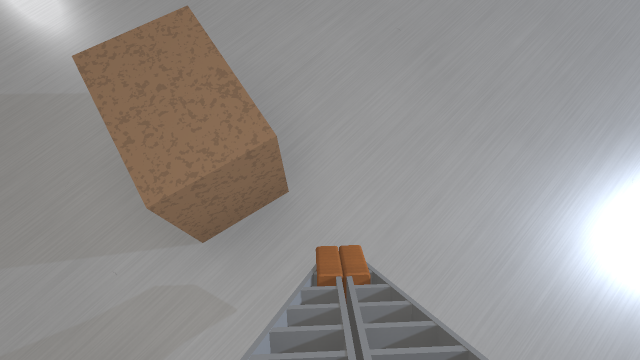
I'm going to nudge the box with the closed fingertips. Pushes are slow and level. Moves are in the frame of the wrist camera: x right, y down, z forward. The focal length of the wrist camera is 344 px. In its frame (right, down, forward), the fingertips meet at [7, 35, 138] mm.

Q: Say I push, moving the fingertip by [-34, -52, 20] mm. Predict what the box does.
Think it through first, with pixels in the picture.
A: The push goes from [338, 265] to [263, 141].
In the picture, it goes mostly up.
The center of mass is at [195, 133].
The push's line passes right of the center of mass.
Pushing up, right of the center of mass, turns it counterclockwise.
Answer: It slides, and turns counterclockwise by about 20° (seen from above).

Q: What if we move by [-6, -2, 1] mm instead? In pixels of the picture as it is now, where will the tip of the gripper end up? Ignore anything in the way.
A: [323, 260]

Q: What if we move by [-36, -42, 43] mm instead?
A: [266, 166]
